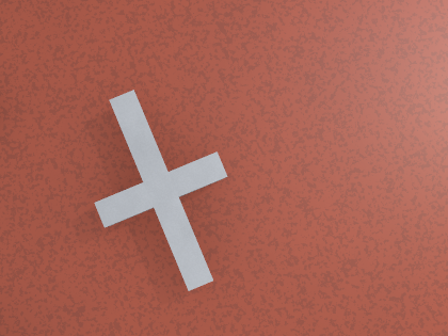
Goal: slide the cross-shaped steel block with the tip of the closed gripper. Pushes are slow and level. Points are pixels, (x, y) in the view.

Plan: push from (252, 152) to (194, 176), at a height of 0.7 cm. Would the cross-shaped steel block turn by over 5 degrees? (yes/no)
no
